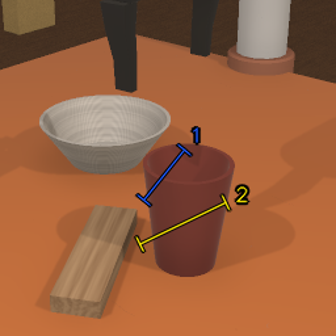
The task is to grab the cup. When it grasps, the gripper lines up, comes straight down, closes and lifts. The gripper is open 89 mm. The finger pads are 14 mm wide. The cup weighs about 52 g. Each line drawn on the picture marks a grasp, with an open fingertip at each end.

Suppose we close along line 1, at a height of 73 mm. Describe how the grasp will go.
It's held firmly, and lifts cleanly.
